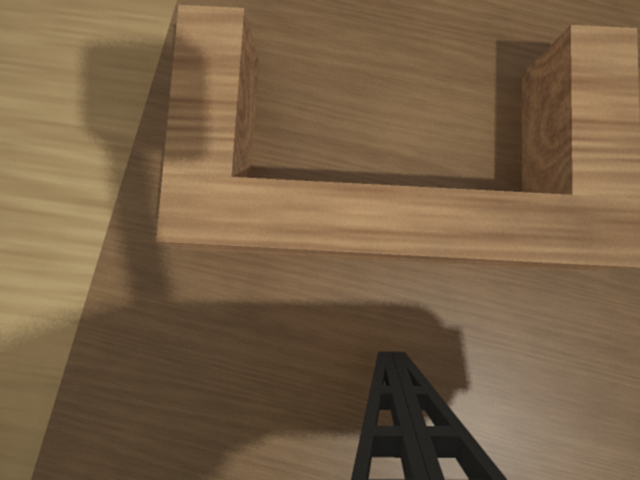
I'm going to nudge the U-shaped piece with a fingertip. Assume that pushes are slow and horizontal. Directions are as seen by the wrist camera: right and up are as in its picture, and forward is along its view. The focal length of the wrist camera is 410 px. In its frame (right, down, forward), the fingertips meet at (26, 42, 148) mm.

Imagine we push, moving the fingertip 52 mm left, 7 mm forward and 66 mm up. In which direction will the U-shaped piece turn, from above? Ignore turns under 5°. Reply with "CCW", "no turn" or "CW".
CW

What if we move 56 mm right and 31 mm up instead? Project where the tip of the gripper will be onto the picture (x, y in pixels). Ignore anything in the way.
(548, 271)

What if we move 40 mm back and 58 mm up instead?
(417, 178)

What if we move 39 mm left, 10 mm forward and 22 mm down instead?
(284, 406)

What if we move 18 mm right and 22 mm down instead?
(440, 417)
